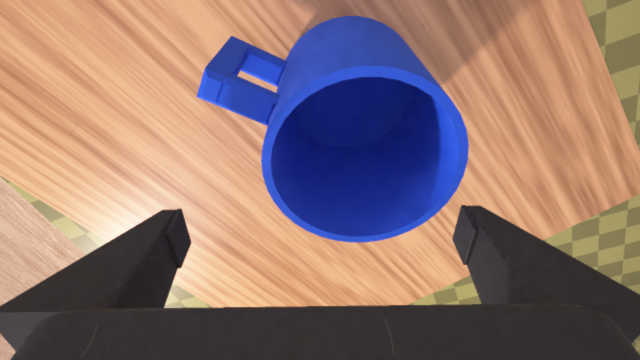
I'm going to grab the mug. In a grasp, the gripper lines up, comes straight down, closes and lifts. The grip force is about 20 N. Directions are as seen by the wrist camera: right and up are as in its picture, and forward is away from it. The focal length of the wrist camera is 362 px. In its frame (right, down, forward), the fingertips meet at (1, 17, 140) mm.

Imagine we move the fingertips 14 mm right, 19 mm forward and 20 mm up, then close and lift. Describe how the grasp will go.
It's held firmly, and lifts cleanly.

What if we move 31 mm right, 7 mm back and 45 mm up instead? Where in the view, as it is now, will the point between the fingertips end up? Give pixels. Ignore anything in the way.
(405, 103)

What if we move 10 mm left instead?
(295, 224)
